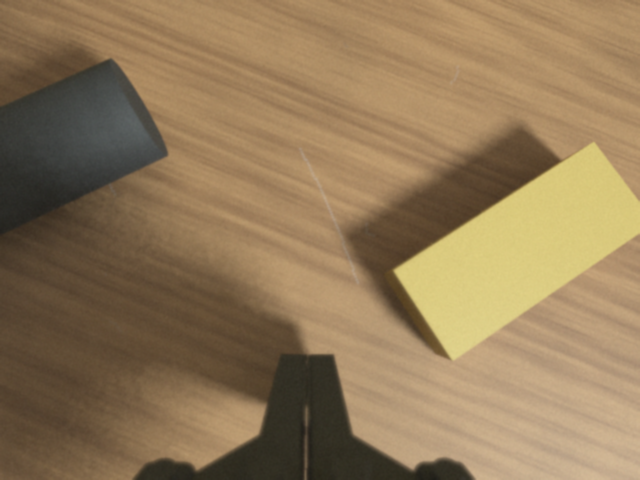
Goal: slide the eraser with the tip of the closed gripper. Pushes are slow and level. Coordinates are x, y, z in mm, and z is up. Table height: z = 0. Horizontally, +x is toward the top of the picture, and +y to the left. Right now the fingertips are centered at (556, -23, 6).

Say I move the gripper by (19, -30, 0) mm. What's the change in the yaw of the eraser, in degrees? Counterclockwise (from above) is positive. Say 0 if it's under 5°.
0
